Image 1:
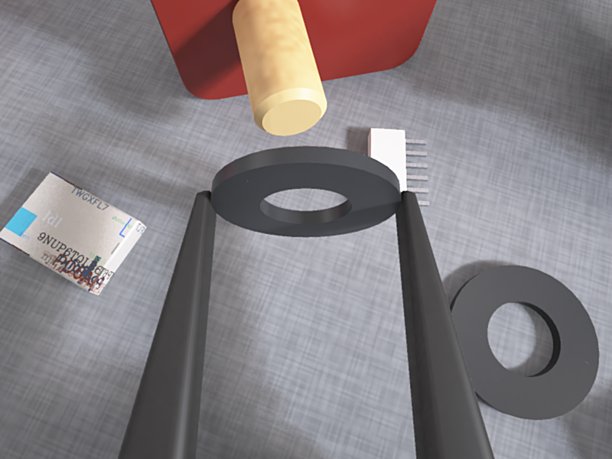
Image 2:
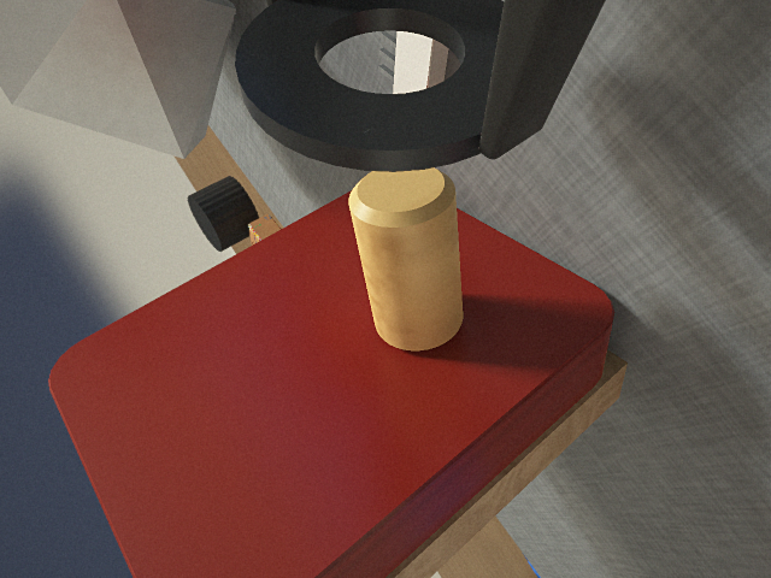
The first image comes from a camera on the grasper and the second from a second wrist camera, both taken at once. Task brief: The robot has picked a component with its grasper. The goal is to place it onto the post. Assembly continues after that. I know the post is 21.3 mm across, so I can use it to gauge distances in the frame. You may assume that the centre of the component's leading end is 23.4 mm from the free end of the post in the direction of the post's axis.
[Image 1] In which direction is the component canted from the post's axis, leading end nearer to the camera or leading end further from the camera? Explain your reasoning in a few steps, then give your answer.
If it were straight, the component would be seen about 68° from end-on
It's seen about 66° from end-on
Its tail end leans 68 - 66 = 2° nearer to the camera, so its leading end points further from the camera
Answer: further
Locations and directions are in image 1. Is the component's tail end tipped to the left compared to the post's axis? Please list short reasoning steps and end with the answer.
Leading end at (305, 193)
10 mm back along its center line: (305, 229)
If it were straight, that would be at (314, 228)
The difference has a component of 8.5 px to the left
At about 3.85 px/mm, that's 8.5 / 3.85 = 2.2 mm
Its tail end leans asin(2.2 / 10) = 13° that way, so its leading end points to the right
Answer: yes
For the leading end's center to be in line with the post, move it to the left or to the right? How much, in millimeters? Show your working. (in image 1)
Leading end at (305, 193), post at (292, 118)
Gap along the axis ≈ 23.4 mm
Pushed straight on, it lands at (287, 119)
Its miss has a component of 4.7 px to the left
Scale that way ≈ 3.52 px/mm
Offset = 4.7 / 3.52 = 1.3 mm
Answer: 1.3 mm right
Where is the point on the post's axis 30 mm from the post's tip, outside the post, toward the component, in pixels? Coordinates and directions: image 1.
(316, 215)
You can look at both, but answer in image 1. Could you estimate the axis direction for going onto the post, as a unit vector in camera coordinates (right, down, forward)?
[-0.22, -0.93, 0.30]
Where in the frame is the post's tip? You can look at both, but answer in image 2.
(400, 185)
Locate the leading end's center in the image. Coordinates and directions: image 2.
(389, 70)
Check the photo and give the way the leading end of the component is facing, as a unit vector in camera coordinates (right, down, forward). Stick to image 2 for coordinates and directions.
[0.00, 0.59, 0.81]
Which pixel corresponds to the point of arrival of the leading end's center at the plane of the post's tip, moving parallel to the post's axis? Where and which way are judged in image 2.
(405, 187)
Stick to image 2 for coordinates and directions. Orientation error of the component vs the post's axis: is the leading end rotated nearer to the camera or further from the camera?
further
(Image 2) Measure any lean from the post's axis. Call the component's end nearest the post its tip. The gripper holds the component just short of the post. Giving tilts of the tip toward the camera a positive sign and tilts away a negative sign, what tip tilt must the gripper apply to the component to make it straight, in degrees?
+11°
